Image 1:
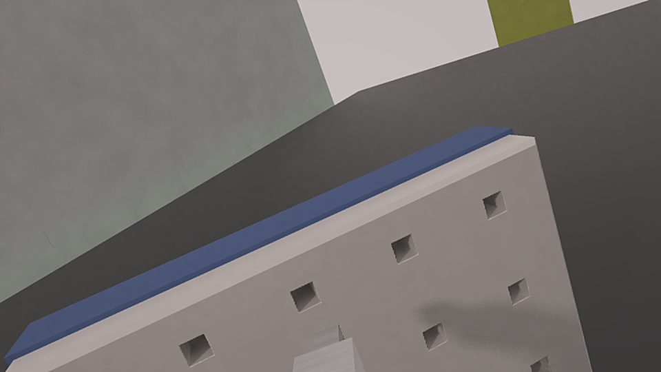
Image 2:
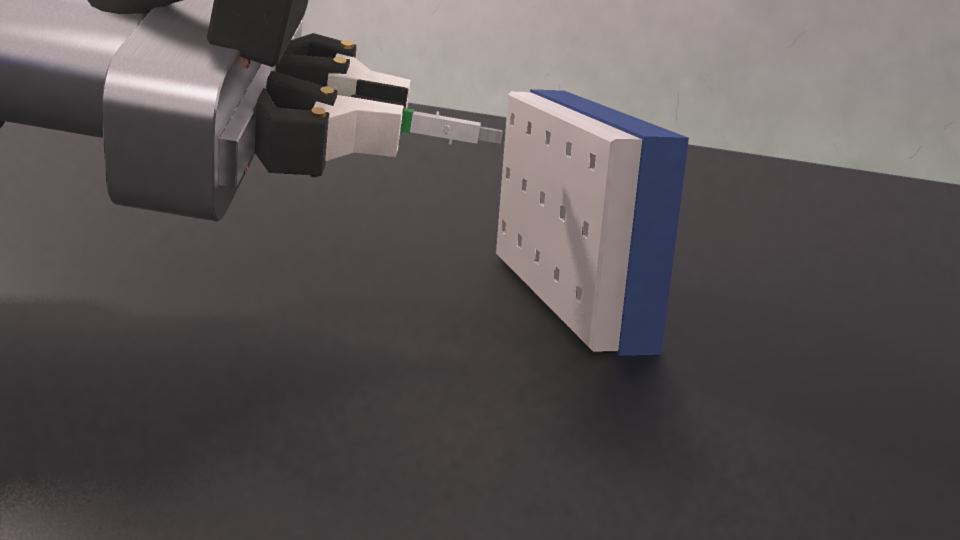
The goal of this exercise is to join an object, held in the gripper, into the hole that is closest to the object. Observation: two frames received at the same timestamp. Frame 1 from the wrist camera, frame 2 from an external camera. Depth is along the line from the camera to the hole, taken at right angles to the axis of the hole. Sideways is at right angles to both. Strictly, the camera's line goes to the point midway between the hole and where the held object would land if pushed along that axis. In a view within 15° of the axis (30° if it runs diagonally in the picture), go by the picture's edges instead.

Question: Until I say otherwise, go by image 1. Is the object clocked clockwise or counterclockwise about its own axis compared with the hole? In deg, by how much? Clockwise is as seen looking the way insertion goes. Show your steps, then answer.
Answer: Across its leading end, its midline runs from (318, 342) to (343, 334)
Matched to the hole, that would run from (318, 342) to (343, 334)
So it's rolled about 0°
Final answer: 0°

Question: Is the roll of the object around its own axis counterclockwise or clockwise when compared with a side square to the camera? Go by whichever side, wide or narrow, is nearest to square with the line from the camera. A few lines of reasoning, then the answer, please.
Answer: Across its leading end, its midline runs from (318, 342) to (343, 334)
Square to the camera, that would run from (317, 338) to (343, 338)
So it's rolled about 21° counterclockwise
Final answer: counterclockwise

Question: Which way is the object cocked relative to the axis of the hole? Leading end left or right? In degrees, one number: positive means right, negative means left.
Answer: 14

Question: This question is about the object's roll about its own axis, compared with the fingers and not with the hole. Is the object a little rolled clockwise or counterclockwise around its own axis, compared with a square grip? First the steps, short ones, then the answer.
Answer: Across its leading end, its midline runs from (318, 342) to (343, 334)
Square in the fingers, that would run from (317, 338) to (343, 338)
So it's rolled about 21° counterclockwise
Final answer: counterclockwise
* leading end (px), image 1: (330, 338)
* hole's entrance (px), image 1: (305, 297)
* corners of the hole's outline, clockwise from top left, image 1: (290, 292), (312, 281), (321, 302), (299, 313)
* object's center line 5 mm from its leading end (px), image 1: (330, 354)
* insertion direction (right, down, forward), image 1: [-0.28, -0.16, 0.95]
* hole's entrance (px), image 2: (547, 138)
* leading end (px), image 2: (501, 137)
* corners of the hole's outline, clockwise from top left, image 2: (546, 130), (550, 132), (549, 146), (545, 143)
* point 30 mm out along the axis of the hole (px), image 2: (466, 135)
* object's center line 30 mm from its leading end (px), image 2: (417, 122)
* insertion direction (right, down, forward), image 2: [0.97, 0.00, 0.26]
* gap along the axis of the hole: 17.1 mm
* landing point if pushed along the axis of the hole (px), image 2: (547, 138)
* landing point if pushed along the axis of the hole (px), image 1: (306, 297)

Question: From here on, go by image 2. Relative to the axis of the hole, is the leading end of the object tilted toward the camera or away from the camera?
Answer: toward

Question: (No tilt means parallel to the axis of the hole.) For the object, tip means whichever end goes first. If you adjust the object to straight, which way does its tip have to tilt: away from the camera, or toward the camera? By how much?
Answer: Away from the camera, 14 degrees
